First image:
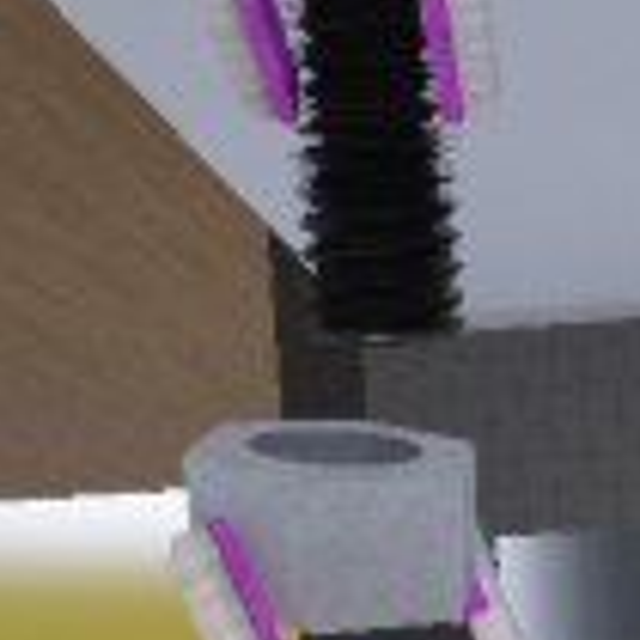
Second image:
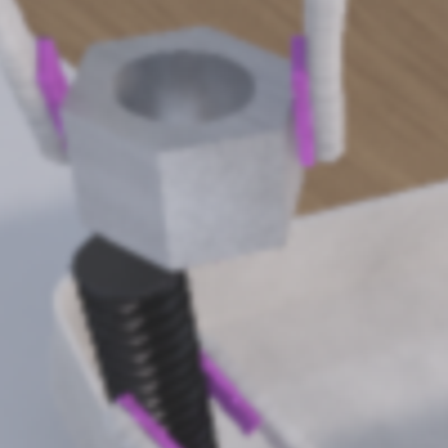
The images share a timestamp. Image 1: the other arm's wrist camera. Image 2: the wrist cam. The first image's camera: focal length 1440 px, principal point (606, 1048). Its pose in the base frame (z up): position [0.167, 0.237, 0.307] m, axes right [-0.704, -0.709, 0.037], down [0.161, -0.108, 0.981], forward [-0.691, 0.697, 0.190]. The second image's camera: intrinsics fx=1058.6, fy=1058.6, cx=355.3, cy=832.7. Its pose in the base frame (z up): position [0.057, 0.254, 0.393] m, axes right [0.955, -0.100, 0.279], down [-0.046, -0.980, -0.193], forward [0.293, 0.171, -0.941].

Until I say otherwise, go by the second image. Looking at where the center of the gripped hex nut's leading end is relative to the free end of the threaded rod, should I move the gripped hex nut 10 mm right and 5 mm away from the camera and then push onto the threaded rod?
Not yet. That move goes the wrong way. Tilt the gripped hex nut's back end 4° left, pivoting on its leading end. Move the gripped hex nut 10 mm left and 5 mm away from the camera. Then guide it straight on.
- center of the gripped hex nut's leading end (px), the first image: (336, 446)
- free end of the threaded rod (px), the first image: (388, 333)
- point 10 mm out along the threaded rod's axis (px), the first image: (396, 441)
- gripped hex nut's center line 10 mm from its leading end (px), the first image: (339, 553)
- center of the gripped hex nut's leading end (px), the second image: (194, 204)
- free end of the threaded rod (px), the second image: (126, 256)
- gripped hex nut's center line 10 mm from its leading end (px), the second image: (186, 119)
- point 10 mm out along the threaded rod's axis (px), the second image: (109, 182)
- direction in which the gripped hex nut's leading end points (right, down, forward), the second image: [-0.04, 0.50, 0.86]
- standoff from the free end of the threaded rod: 8 mm
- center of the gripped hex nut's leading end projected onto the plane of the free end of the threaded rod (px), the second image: (204, 265)
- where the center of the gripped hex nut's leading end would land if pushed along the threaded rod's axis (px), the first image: (326, 351)
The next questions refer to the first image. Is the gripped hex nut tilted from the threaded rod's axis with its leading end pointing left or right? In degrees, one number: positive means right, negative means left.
4
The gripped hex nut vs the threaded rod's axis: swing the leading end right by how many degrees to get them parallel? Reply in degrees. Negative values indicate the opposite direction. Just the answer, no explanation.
-4
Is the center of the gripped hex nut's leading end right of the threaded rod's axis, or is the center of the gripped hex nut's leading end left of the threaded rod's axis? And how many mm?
left, 6 mm
